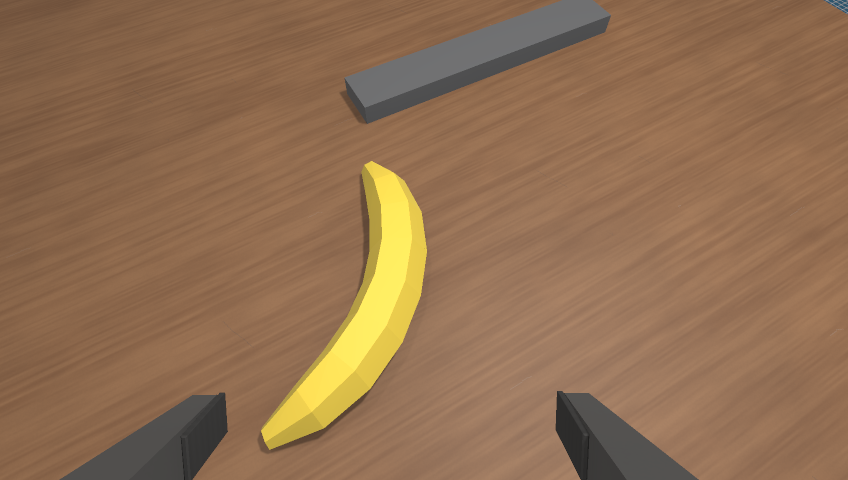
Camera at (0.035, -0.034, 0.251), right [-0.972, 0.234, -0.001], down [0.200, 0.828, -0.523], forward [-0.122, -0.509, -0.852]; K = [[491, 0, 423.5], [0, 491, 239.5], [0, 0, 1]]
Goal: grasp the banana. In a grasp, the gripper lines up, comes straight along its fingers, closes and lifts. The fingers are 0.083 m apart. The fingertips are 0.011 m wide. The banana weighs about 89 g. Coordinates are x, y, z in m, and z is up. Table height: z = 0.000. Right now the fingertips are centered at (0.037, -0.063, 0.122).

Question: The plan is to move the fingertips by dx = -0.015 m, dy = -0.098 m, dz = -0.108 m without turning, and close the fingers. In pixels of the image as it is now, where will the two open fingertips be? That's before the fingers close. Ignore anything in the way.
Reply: (318, 269) and (470, 268)

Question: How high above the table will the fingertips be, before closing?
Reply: 0.014 m

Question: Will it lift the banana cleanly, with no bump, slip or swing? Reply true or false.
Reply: true
